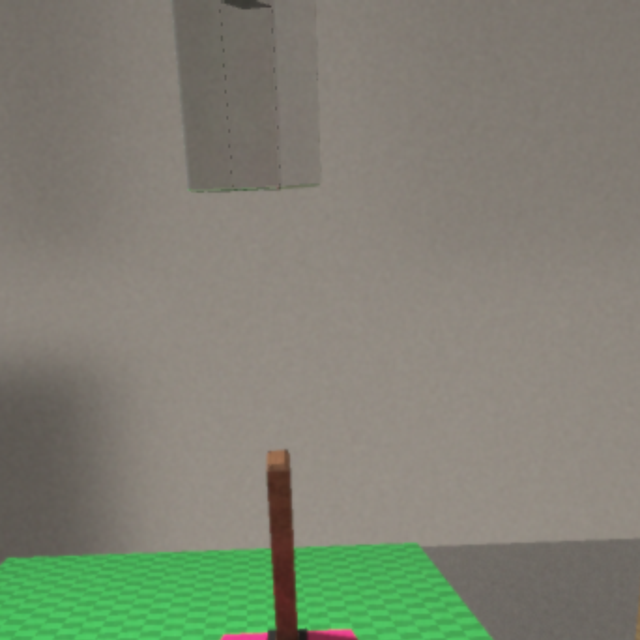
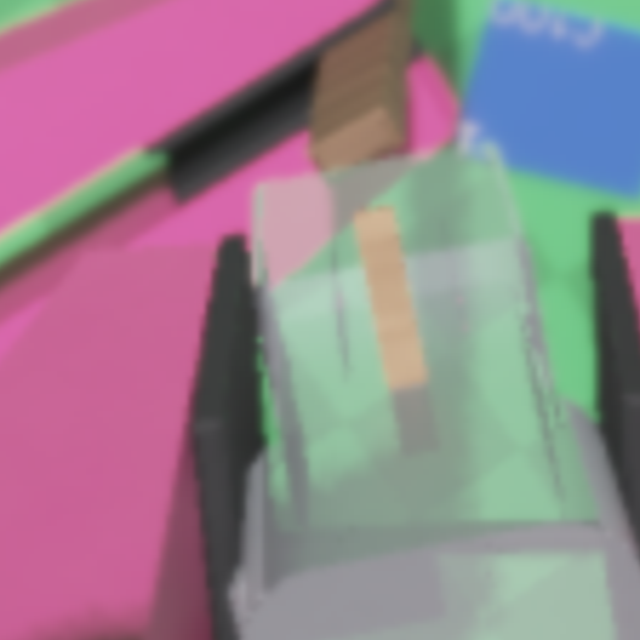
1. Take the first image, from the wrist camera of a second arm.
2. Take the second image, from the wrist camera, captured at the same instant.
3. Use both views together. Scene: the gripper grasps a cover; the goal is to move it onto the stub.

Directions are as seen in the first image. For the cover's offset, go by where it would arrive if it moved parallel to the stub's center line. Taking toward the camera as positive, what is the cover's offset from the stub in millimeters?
-3.9 mm
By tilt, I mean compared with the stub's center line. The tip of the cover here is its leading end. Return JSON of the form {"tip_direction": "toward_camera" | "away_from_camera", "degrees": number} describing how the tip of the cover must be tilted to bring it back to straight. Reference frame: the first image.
{"tip_direction": "away_from_camera", "degrees": 4}
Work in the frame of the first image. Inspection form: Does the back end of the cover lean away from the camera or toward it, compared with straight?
The back end leans 4° away from the camera.
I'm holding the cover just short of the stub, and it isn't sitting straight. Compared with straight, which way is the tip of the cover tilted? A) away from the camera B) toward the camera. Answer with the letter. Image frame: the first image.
B
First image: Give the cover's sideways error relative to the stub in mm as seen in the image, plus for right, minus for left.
-0.7 mm
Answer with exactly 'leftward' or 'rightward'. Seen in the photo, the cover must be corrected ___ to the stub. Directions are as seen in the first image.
rightward
